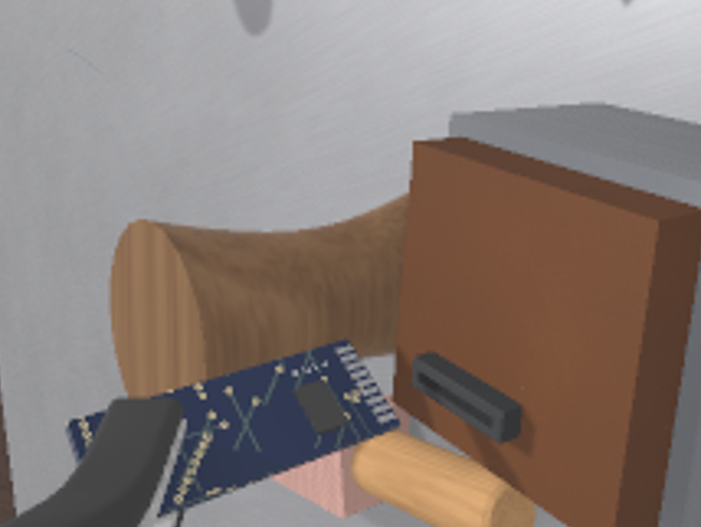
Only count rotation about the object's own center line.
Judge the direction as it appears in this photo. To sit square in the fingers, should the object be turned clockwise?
no
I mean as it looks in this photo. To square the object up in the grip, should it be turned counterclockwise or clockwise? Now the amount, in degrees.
counterclockwise, 27 degrees
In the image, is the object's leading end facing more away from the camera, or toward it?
away
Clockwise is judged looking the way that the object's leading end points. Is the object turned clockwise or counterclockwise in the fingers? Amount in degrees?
clockwise, 27 degrees
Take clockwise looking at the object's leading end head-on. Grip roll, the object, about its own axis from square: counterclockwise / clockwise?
counterclockwise
